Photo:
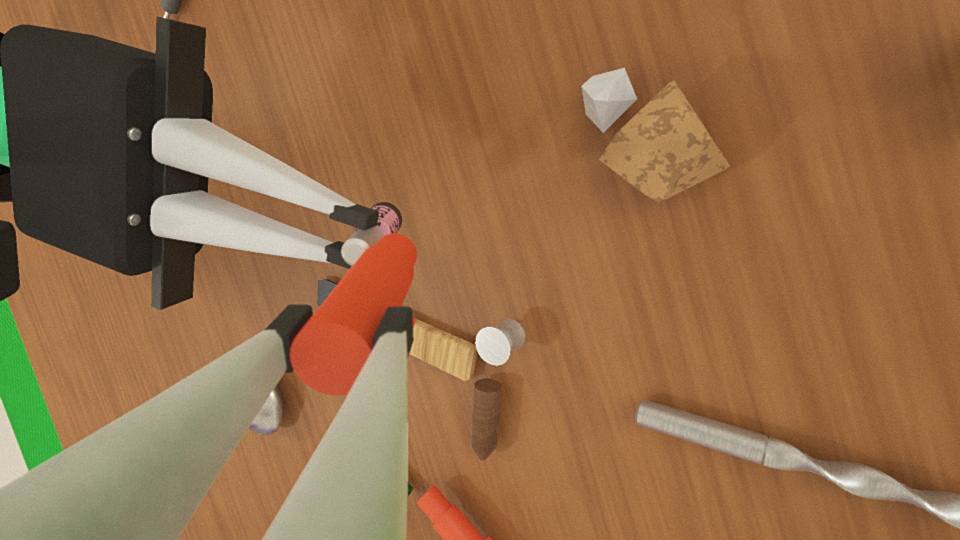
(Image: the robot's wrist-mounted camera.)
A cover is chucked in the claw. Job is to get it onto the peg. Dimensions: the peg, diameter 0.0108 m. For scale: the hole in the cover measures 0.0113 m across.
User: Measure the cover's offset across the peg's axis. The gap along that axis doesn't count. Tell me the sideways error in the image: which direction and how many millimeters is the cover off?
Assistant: Right, 14.7 mm
